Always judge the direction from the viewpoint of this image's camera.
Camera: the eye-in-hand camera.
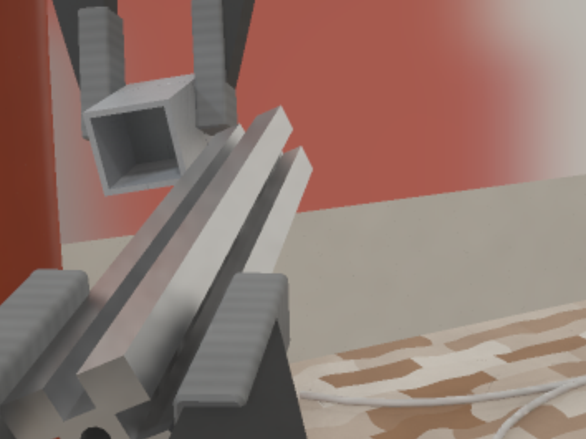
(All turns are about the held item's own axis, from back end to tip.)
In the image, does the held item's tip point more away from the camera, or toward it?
Away

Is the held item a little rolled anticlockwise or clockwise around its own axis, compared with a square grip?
Anticlockwise

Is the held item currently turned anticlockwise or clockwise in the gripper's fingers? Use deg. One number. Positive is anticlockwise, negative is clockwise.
+25
